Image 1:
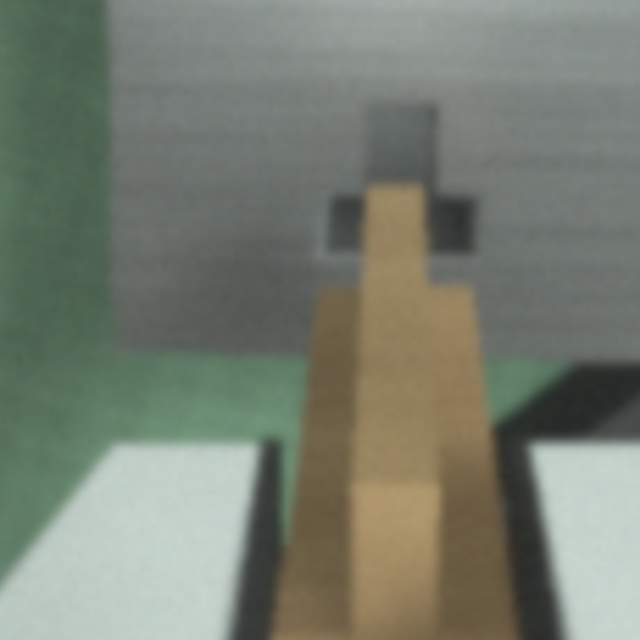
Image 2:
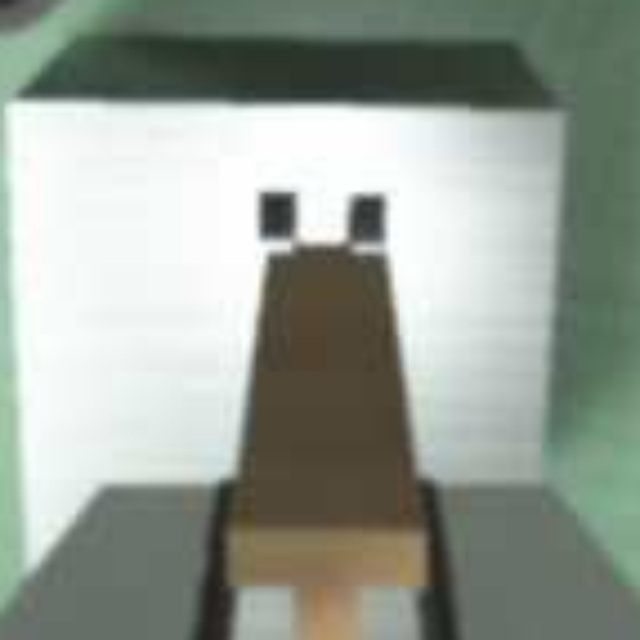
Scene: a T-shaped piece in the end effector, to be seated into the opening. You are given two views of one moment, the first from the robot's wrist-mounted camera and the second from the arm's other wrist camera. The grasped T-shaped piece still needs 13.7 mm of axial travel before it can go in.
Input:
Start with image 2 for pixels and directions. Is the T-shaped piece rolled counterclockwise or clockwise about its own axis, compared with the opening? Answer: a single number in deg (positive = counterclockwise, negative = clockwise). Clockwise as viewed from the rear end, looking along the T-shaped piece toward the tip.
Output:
1
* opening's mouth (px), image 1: [400, 183]
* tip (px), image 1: [394, 261]
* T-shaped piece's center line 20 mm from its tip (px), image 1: [394, 400]
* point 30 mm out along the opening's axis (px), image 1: [403, 356]
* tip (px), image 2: [327, 307]
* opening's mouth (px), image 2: [322, 252]
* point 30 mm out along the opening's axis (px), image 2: [320, 419]
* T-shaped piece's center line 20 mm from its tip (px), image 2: [326, 437]
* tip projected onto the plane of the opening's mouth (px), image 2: [327, 244]
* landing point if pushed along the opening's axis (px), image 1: [394, 193]

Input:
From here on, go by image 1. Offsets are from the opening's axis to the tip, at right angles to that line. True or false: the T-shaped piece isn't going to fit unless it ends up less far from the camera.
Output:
True

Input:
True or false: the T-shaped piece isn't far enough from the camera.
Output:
False
